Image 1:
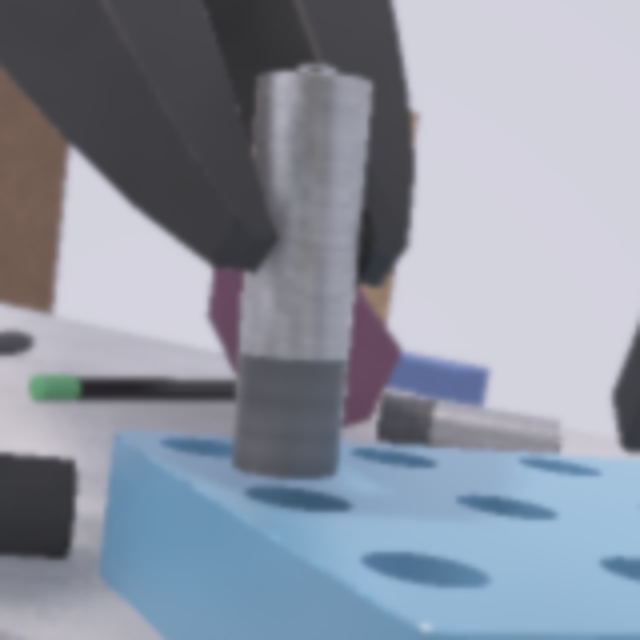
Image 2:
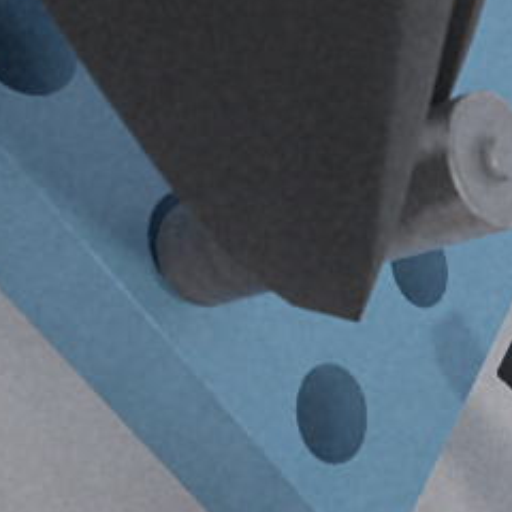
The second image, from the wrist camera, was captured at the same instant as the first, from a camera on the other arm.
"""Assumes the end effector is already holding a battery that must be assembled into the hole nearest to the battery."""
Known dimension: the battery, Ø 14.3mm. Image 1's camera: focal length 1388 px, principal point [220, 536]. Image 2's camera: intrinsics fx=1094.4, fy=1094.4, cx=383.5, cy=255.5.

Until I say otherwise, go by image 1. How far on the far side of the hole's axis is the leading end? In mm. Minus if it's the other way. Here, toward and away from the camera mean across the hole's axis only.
-1.7
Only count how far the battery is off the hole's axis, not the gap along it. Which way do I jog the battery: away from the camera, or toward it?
away
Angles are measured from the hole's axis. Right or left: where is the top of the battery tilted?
left
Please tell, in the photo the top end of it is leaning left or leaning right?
left
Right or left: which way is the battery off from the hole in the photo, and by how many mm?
Left, 2.5 mm
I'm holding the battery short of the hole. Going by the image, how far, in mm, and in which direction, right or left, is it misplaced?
2.5 mm, left
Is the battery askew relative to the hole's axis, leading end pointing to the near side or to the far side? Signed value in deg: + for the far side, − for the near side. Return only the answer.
-1
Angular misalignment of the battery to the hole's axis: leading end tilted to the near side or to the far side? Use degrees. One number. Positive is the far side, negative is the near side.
-1
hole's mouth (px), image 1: [299, 498]
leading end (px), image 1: [284, 471]
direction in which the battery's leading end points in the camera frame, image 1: [-0.07, 0.97, 0.21]
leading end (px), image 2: [202, 253]
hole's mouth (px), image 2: [193, 242]
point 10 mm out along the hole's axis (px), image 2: [242, 227]
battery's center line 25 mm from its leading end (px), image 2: [329, 212]
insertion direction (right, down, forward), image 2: [-0.74, 0.19, 0.64]
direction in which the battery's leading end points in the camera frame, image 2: [-0.70, 0.19, 0.69]
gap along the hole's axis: 3.8 mm
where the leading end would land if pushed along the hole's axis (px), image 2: [183, 259]
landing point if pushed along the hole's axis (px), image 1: [280, 499]
